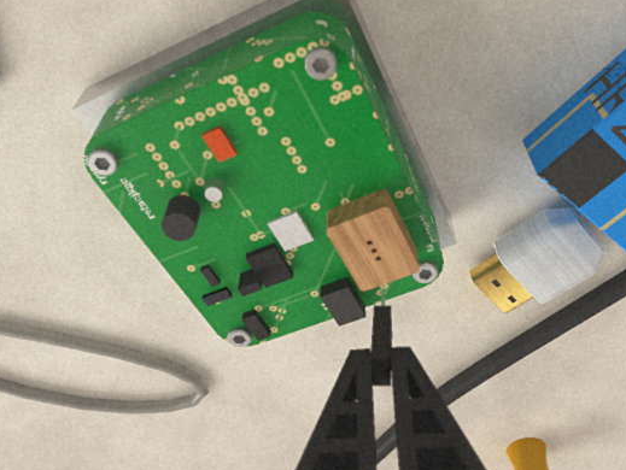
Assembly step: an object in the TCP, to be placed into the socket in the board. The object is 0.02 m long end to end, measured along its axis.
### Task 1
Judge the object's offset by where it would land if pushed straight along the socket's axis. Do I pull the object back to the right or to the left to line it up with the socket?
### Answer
left

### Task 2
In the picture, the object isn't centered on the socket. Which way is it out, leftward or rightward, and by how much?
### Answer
Rightward, 1.4 mm

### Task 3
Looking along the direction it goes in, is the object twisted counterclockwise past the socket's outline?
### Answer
No.

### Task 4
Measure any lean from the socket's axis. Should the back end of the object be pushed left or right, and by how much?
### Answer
Right, 5.6°

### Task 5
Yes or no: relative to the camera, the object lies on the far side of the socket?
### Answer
Yes

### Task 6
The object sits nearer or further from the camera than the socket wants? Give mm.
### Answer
Further, 2.6 mm.

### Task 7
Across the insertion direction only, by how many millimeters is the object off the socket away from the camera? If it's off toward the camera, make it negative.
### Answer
+2.6 mm

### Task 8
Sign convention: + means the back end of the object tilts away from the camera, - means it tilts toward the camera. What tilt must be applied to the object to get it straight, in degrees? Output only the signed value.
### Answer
-3.3

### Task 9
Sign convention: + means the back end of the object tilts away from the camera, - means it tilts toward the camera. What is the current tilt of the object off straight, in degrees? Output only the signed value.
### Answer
+3.3

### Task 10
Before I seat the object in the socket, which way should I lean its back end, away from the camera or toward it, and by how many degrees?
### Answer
Toward the camera, by 3.3 degrees.
